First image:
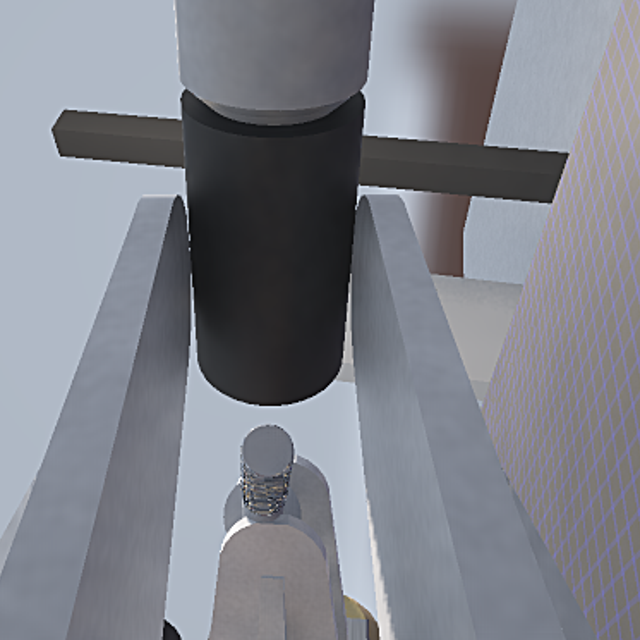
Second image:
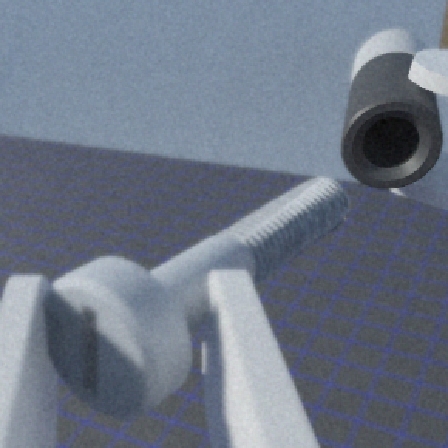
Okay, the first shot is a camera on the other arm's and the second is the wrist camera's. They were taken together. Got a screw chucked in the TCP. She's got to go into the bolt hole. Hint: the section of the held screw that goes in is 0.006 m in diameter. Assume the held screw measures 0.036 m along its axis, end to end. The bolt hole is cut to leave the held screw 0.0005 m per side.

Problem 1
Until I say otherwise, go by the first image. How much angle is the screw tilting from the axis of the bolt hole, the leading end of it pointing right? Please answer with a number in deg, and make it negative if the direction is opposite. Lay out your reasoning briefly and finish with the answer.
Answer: Leading end at (267, 449)
30 mm back along its center line: (262, 512)
If it were straight, that would be at (266, 600)
The difference has a component of 4.7 px left
At about 7.23 px/mm, that's 4.7 / 7.23 = 0.7 mm
Its back end leans asin(0.7 / 30) = 1° that way, so its leading end points right
Final answer: 1
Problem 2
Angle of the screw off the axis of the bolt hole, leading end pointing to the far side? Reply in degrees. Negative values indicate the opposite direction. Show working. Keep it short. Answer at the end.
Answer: Leading end at (267, 449)
30 mm back along its center line: (262, 512)
If it were straight, that would be at (266, 600)
The difference has a component of 78.7 px to the far side
At about 6.79 px/mm, that's 78.7 / 6.79 = 11.6 mm
Its back end leans asin(11.6 / 30) = 23° that way, so its leading end points to the near side
Final answer: -23
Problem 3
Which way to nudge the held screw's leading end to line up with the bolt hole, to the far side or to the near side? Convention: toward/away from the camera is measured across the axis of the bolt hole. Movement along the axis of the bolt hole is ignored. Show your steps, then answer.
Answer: The first image: leading end at (267, 449), bolt hole at (270, 354)
The second image: leading end at (324, 203), bolt hole at (390, 146)
Let g be the gap along the axis, d the offset away from the first image's camera, and s the offset to the right in the first image
s ≈ -0.1 mm
In the first image it looks 10.2 mm out along the axis: 0.73 g - 0.69 d = 10.2
In the second image it looks -6.5 mm across the axis (right is positive): -0.95 d - 0.31 s = -6.5
Solving: g = 20.5 mm, d = 6.9 mm
Final answer: near side
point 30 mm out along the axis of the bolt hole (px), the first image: (267, 559)
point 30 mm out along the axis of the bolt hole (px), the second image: (390, 264)
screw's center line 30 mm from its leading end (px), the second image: (144, 318)
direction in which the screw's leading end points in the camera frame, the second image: [0.66, -0.40, 0.64]
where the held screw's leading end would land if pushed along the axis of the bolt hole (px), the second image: (336, 135)
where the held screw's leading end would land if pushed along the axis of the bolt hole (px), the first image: (269, 302)
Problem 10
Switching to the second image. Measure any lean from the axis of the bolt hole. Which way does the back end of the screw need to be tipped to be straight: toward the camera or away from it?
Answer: The back end needs to be tipped away from the camera.
